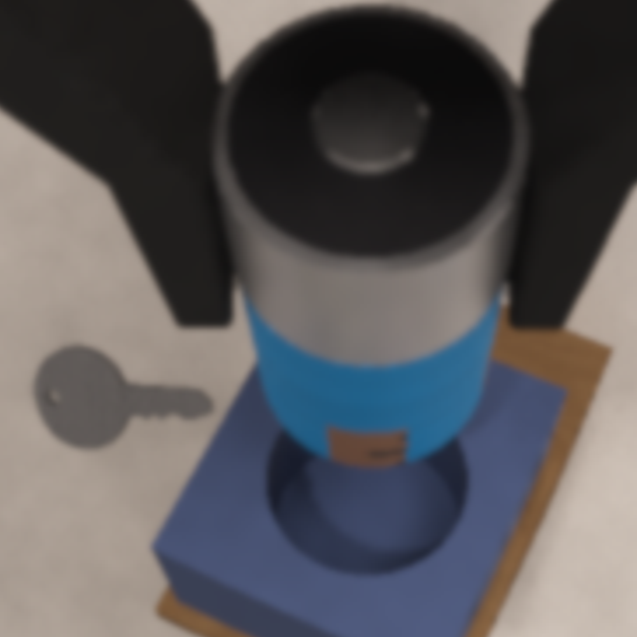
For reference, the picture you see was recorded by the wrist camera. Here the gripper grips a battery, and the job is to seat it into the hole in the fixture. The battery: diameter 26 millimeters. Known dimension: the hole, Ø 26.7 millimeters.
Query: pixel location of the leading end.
(373, 360)
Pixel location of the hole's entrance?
(367, 478)
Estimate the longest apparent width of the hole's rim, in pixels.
203 px
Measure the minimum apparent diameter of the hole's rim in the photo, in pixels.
188 px
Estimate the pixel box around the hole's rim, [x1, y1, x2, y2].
[265, 386, 468, 575]
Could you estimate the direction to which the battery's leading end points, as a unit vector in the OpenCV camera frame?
[0.01, 0.48, 0.88]
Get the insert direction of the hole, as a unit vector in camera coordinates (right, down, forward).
[0.00, 0.54, 0.84]
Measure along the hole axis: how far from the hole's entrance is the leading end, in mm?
25.1 mm
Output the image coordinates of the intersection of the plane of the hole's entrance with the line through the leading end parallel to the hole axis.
(372, 443)
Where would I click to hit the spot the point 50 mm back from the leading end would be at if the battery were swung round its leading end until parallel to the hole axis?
(376, 91)
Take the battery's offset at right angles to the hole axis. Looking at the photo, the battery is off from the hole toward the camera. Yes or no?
No
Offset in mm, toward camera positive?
-5.0 mm
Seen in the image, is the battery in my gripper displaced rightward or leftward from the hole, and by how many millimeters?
Rightward, 0.7 mm
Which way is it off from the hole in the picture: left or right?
Right
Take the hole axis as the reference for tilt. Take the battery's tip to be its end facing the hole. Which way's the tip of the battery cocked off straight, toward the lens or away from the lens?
Away
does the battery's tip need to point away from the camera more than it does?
no
